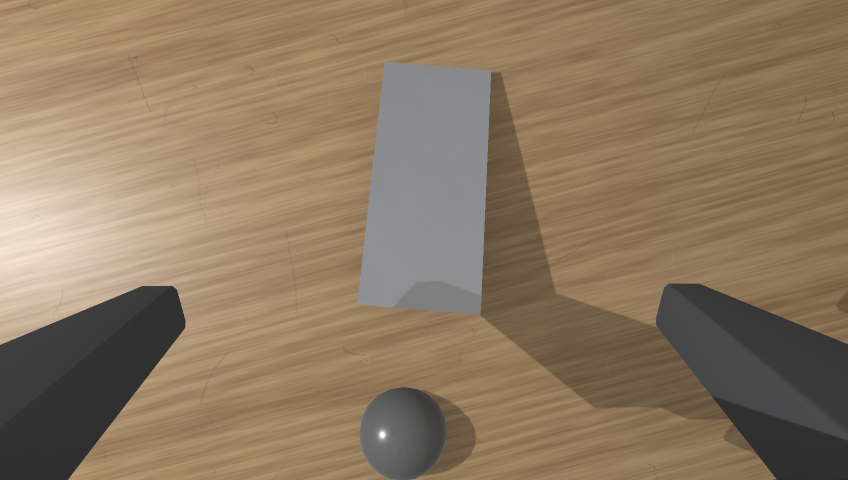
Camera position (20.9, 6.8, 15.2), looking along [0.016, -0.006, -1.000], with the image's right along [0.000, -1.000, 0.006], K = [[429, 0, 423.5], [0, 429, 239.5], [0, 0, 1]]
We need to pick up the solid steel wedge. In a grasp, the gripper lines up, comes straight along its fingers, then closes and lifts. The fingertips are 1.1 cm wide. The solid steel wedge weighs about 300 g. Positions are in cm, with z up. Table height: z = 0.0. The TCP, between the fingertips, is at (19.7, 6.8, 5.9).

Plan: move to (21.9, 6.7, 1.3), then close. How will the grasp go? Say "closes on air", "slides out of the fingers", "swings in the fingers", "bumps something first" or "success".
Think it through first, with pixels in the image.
Open fingertips: (264, 218) and (583, 217)
Their height above the table: 1.3 cm
Way in: clear.
The fingers overlap it by 0.7 cm from their tips.
Width at the pads: 3.7 cm
Once gripped, the pads press on it about 5° from head-on.
Weight: about 300 g
Center of mass: (426, 212)
The pads can hold that.
Answer: success

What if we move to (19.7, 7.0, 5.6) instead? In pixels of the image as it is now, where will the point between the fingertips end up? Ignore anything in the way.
(412, 302)

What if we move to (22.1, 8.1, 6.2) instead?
(359, 193)
